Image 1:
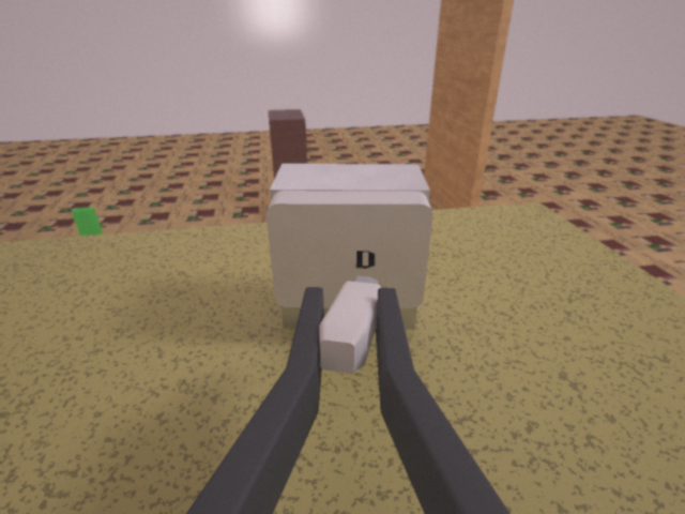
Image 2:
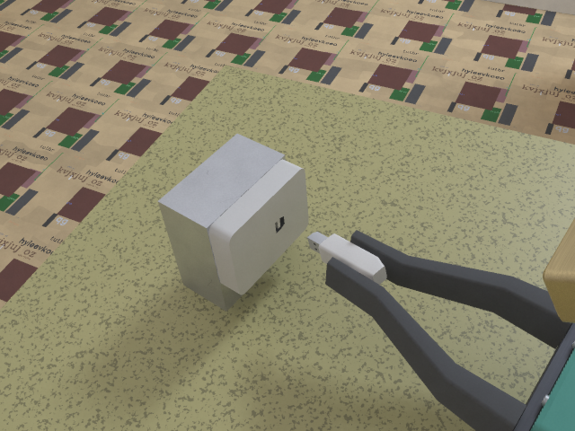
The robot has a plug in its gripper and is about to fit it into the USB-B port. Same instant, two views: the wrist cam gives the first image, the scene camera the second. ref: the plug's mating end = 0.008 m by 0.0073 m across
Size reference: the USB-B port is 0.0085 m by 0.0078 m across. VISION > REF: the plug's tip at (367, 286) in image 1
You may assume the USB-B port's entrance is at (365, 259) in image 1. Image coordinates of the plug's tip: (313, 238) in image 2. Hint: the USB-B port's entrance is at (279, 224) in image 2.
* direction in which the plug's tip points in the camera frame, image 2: [-0.63, -0.34, 0.70]
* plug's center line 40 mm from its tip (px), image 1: (345, 338)
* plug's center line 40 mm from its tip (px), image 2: (366, 269)
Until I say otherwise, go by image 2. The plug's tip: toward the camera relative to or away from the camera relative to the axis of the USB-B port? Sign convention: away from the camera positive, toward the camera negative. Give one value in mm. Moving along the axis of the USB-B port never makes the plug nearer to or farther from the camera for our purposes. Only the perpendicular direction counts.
-1.6
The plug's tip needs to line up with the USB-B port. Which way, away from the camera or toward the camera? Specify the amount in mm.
away, 1.6 mm
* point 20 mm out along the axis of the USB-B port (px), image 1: (367, 286)
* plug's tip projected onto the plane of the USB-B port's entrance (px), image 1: (365, 255)
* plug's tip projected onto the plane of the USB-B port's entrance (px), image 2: (279, 221)
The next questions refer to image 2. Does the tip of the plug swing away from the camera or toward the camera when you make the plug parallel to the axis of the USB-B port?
toward
